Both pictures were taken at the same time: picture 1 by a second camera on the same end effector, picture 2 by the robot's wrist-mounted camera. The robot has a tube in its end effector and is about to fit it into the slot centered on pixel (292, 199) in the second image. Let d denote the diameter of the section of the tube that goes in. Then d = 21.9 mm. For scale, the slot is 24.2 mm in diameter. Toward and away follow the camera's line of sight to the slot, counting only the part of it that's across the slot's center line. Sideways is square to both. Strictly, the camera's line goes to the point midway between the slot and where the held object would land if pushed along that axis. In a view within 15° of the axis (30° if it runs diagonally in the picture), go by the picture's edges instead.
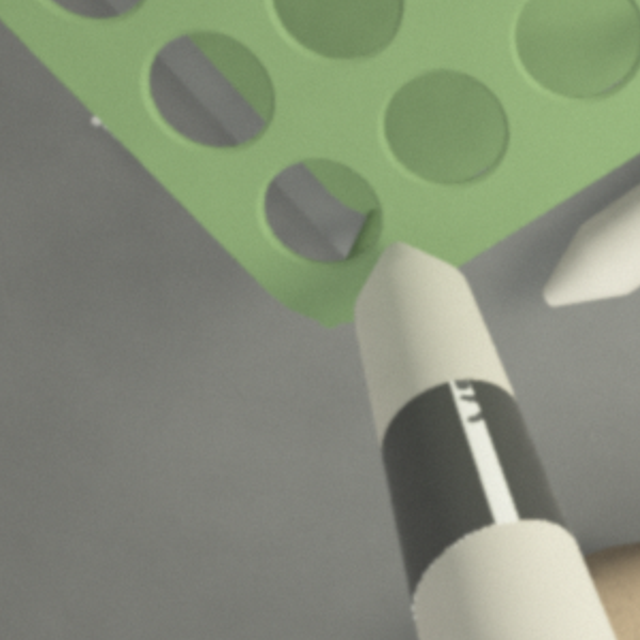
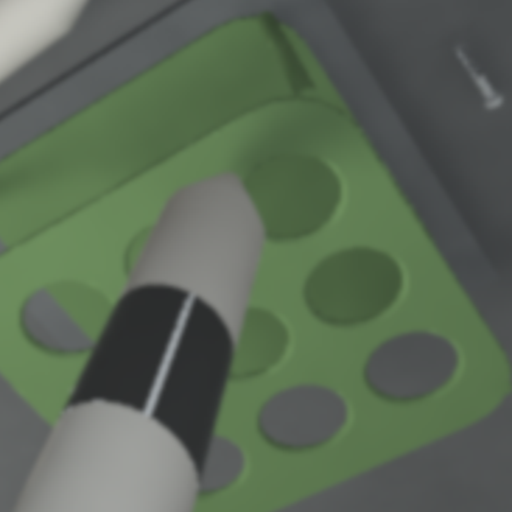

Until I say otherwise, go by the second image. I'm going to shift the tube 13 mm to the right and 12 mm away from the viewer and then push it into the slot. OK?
No. Tilt the tube's back end 17.9° to the right and 9.9° away from the viewer, pivoting on its tip. Then make that move, and push it straight in.
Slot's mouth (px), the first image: (319,215)
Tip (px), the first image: (396,253)
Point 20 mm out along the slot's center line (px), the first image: (289,266)
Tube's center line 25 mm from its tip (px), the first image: (418,325)
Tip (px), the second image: (229,182)
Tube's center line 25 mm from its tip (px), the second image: (206,242)
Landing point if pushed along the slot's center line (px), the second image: (227,174)
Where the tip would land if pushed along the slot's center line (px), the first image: (400,245)
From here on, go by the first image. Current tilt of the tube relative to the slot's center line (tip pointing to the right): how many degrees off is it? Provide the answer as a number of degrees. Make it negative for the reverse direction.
-19.0
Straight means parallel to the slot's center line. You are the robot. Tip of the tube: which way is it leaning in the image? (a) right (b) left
b
